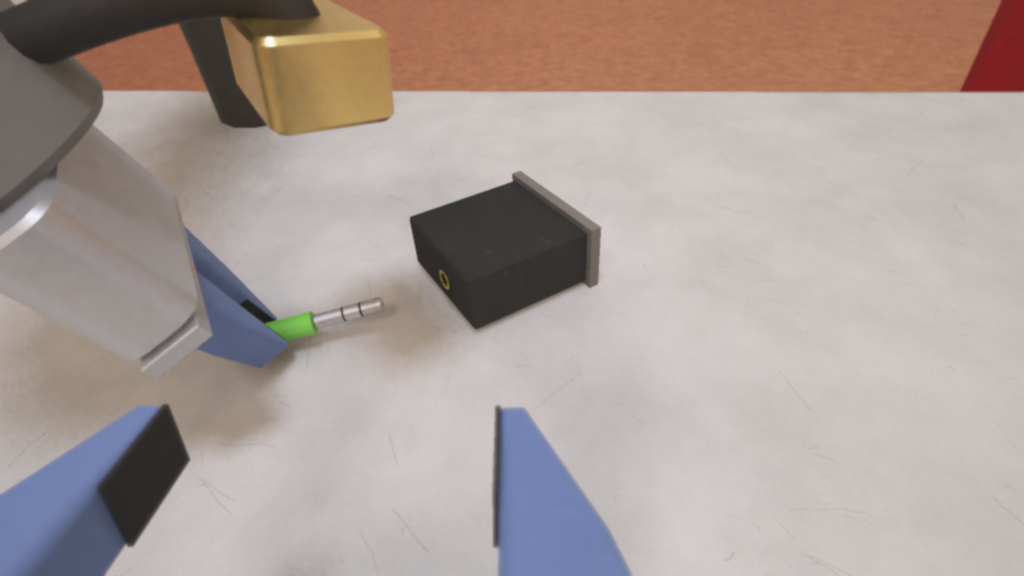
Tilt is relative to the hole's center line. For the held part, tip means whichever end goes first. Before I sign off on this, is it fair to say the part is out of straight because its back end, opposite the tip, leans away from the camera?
Yes

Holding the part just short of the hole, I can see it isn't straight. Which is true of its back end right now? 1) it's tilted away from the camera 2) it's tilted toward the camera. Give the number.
1

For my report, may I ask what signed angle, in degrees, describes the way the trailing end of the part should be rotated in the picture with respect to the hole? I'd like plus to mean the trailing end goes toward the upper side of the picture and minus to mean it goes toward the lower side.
-7°

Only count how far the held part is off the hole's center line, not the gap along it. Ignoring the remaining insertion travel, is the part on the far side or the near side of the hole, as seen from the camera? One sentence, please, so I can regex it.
It is on the far side.
